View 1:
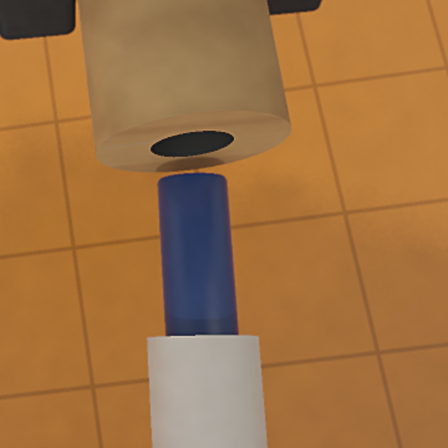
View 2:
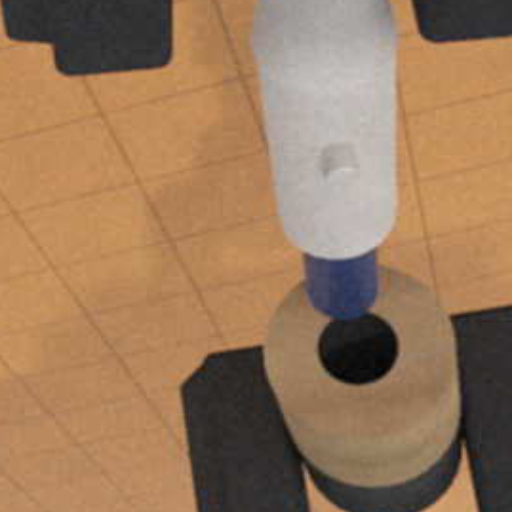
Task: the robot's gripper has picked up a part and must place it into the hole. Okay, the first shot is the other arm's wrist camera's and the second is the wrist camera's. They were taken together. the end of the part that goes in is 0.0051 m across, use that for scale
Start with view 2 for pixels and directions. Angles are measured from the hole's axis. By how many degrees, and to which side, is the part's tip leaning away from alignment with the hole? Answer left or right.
4 degrees, left
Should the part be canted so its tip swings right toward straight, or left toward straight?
Right
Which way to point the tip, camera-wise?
Away from the camera.
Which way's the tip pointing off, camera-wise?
Toward the camera.
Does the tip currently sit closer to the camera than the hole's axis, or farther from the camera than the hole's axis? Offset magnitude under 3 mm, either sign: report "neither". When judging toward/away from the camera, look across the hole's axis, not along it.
Farther
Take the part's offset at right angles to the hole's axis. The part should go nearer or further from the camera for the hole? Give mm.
Nearer, 4.0 mm.
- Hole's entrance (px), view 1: (191, 144)
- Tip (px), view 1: (191, 179)
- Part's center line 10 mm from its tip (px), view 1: (200, 318)
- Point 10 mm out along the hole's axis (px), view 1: (214, 288)
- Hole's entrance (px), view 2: (357, 347)
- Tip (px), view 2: (342, 290)
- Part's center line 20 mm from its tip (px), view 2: (331, 133)
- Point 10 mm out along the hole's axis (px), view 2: (344, 292)
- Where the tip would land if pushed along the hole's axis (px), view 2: (344, 298)
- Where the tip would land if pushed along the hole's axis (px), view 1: (188, 160)
